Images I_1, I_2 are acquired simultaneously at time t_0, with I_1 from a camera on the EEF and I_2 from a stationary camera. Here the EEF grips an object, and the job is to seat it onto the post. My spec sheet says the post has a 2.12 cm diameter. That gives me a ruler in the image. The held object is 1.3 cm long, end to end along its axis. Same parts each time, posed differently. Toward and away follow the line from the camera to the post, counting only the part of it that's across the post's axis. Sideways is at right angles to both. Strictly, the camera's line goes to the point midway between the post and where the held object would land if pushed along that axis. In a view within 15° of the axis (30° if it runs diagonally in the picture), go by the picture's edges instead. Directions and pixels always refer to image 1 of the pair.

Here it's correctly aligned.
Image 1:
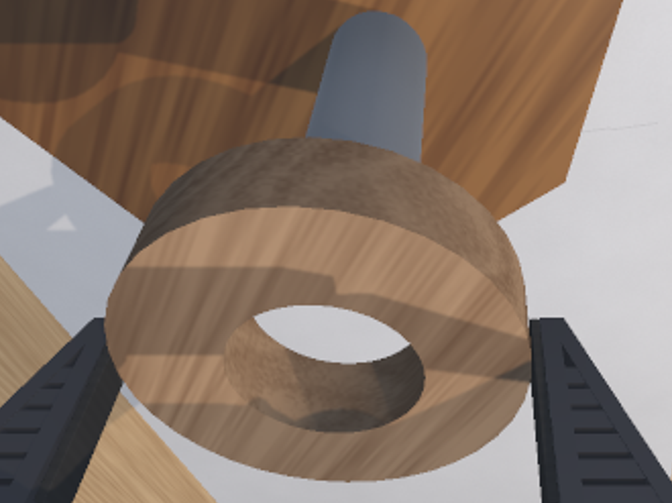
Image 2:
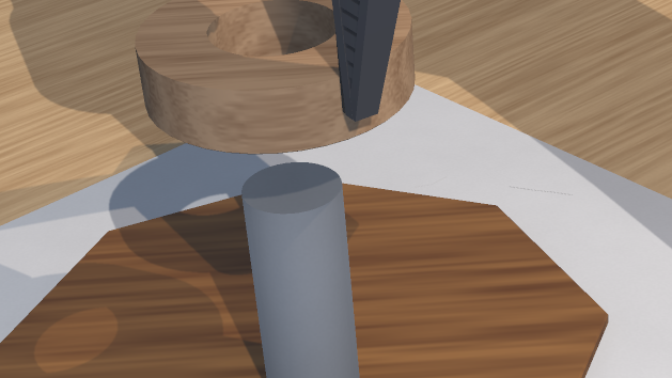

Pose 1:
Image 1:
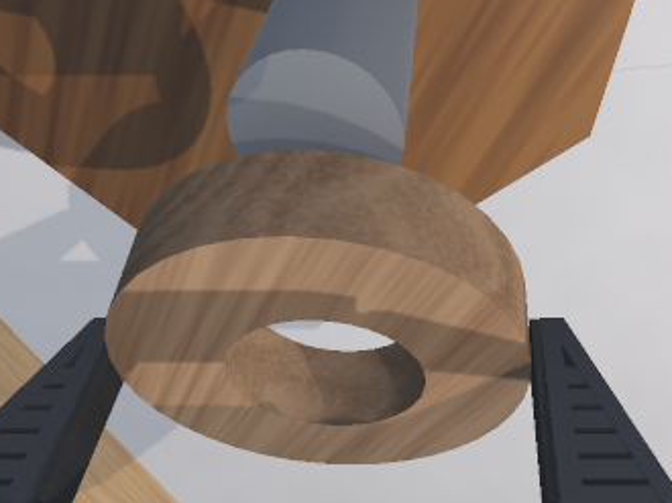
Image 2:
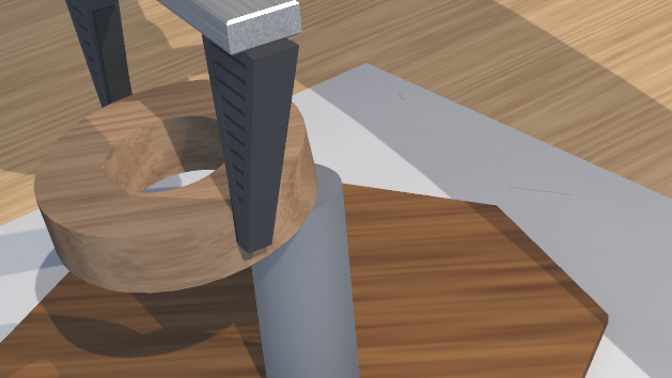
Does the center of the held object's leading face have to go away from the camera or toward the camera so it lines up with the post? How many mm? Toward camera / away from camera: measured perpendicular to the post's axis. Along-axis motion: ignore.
Toward, 22.9 mm
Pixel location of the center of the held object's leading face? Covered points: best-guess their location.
(336, 300)

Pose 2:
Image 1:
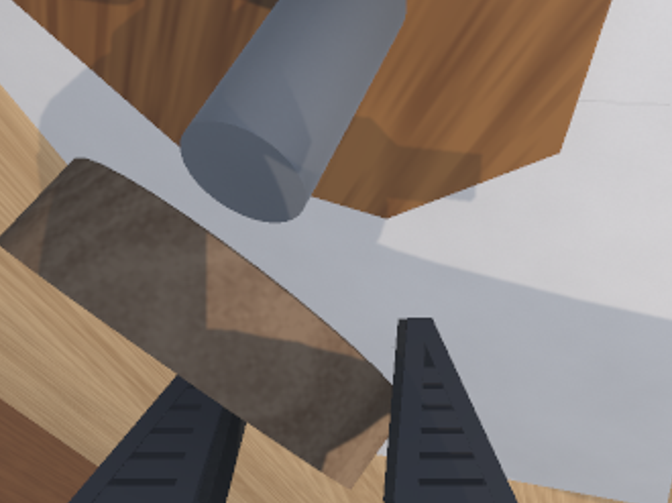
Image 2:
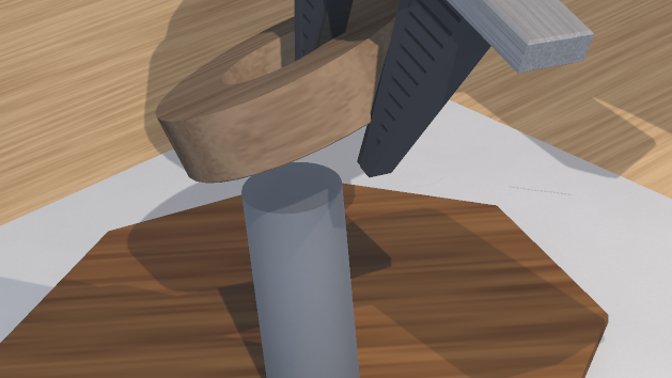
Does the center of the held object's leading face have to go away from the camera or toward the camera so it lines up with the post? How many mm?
Away, 6.8 mm
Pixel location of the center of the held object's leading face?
(251, 299)

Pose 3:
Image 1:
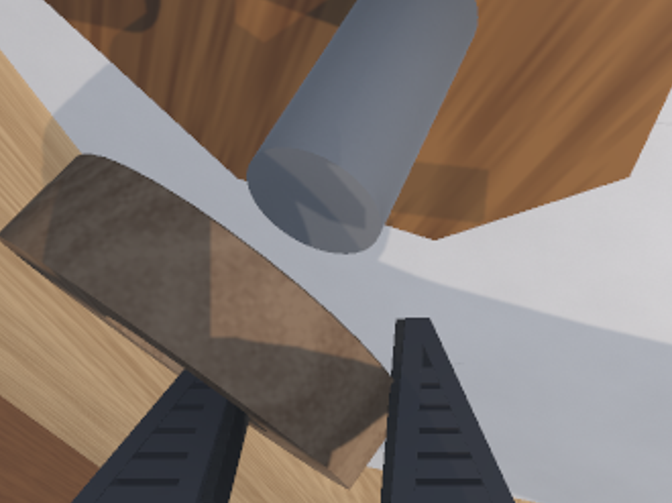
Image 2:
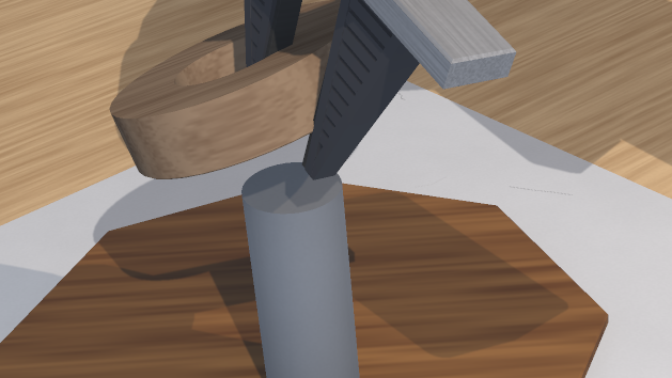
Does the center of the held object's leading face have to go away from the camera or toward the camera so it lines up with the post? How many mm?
Toward, 4.9 mm
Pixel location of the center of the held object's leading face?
(249, 300)

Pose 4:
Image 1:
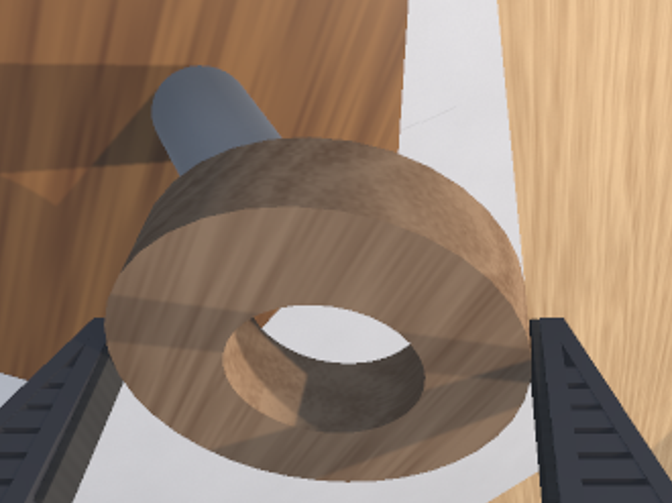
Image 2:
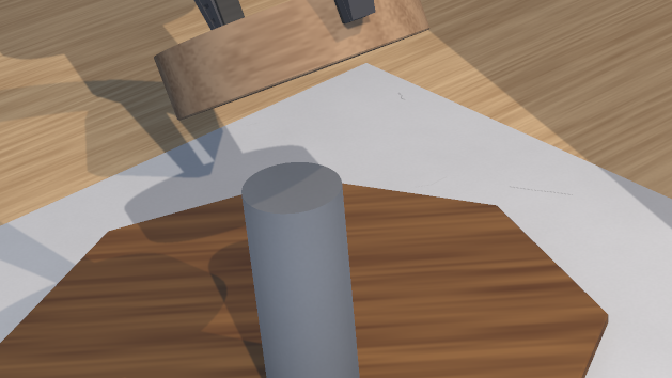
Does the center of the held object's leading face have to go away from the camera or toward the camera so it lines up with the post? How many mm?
Away, 5.5 mm
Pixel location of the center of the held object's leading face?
(337, 304)
